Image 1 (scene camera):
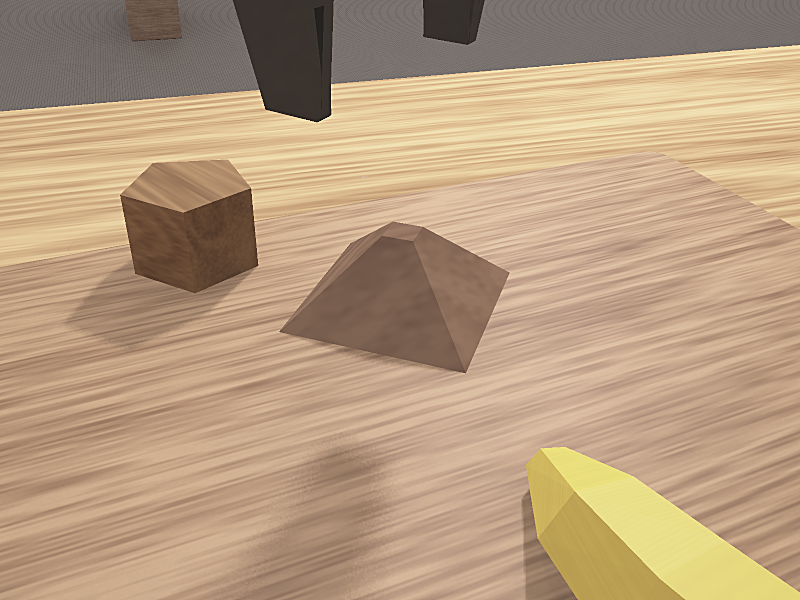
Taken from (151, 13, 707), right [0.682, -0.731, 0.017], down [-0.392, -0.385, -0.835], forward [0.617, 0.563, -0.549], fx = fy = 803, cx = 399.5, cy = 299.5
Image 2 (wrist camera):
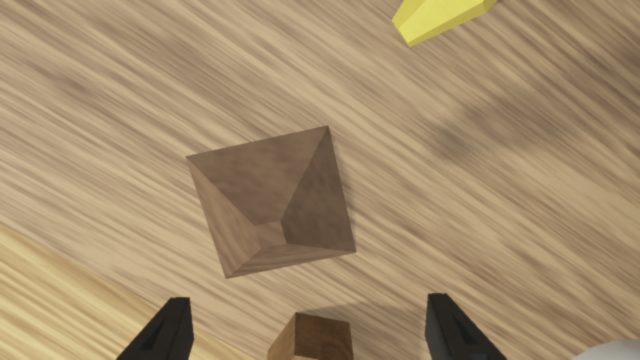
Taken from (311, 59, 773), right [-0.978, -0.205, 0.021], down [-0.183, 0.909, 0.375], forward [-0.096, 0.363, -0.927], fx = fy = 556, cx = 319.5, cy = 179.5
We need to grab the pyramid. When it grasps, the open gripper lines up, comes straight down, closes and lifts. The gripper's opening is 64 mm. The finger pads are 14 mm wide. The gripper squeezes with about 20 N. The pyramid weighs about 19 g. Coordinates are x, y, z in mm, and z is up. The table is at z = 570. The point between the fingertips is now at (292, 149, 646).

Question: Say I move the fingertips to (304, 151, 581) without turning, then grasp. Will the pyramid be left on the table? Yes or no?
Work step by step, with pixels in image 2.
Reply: Open fingertips: (191, 215) and (359, 213)
Their height above the table: 11 mm
Way in: clear.
The fingers overlap it by 13 mm from their tips.
They meet a corner or a slope.
That's too steep for friction to hold.
Answer: Yes

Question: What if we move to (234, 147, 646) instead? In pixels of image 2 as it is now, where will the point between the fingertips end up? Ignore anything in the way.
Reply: (510, 345)

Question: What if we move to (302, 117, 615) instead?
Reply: (298, 164)
